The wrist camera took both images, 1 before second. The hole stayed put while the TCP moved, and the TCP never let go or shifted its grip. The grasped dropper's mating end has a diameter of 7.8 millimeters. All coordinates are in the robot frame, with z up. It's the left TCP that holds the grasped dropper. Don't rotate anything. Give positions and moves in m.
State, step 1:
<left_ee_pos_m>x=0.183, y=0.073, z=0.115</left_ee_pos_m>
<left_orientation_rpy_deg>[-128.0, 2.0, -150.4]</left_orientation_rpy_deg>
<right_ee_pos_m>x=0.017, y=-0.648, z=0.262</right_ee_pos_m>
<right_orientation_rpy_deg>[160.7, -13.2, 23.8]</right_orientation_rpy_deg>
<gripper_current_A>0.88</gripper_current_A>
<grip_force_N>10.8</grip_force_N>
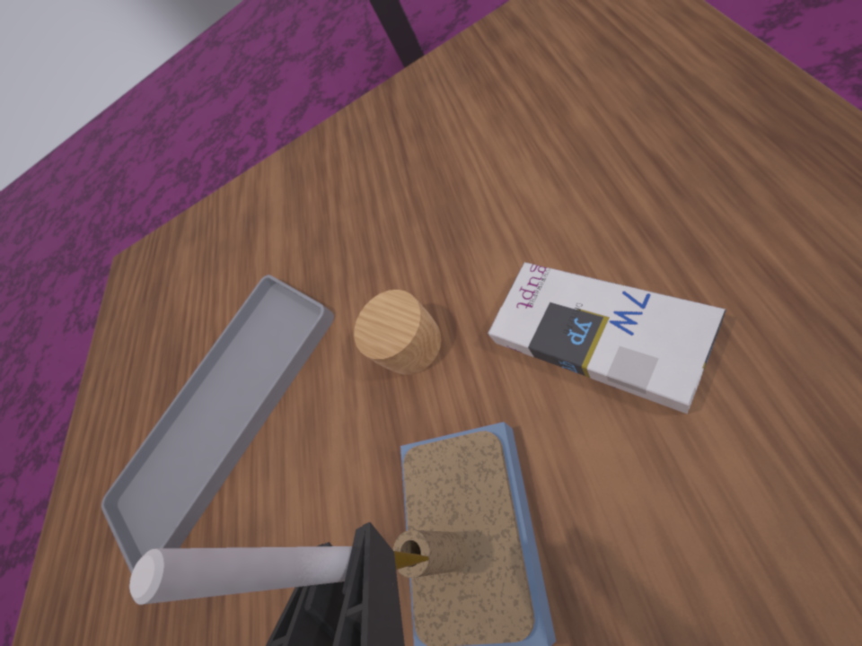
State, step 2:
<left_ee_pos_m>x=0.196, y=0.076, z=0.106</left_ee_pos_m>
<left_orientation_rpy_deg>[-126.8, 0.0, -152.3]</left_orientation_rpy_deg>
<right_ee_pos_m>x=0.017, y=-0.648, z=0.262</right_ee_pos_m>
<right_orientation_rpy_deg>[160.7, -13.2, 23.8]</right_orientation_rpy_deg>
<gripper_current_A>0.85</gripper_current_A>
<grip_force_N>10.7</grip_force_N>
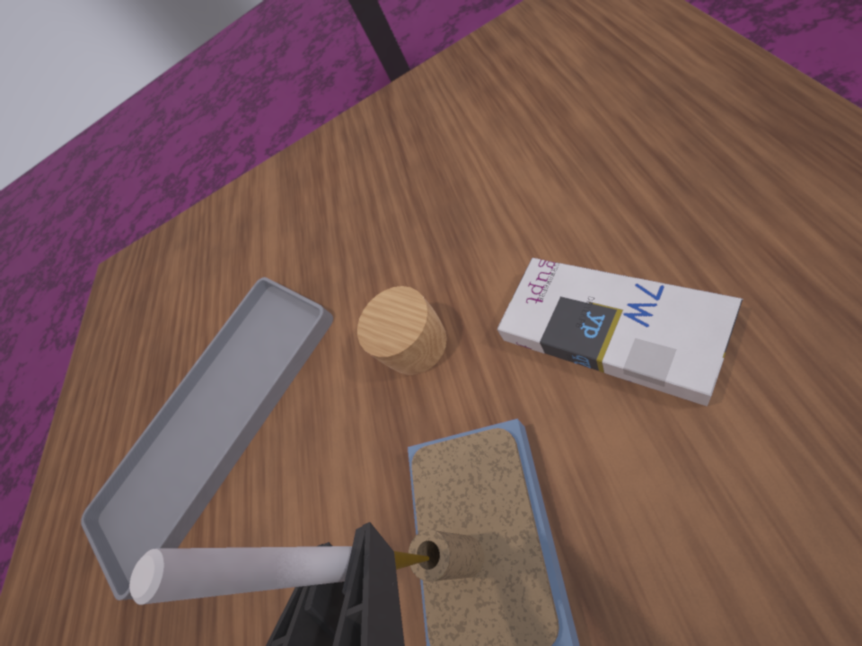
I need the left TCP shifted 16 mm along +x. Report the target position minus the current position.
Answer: x=0.016, y=0.000, z=0.000

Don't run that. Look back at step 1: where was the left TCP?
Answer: x=0.183, y=0.073, z=0.115
